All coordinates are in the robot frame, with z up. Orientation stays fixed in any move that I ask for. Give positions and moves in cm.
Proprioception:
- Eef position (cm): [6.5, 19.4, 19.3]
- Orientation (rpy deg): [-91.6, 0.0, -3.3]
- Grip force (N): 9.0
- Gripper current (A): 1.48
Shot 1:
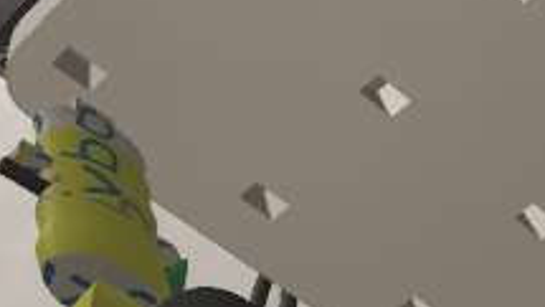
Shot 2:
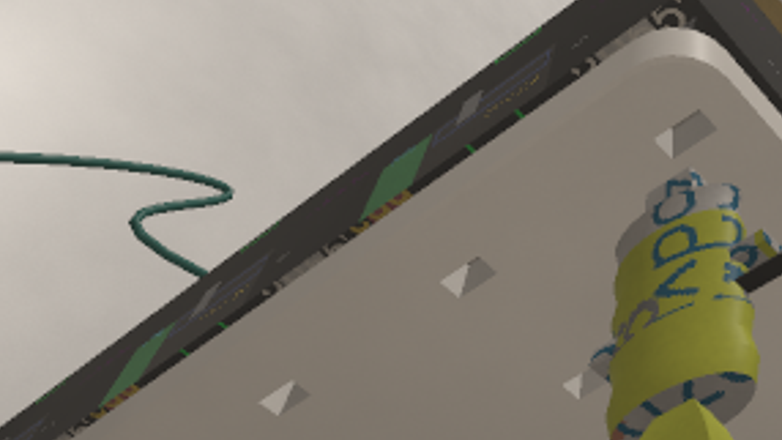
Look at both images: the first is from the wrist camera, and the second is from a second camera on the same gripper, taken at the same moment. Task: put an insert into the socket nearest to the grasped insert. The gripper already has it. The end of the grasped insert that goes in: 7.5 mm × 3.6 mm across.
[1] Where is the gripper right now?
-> [6.5, 19.4, 19.3]
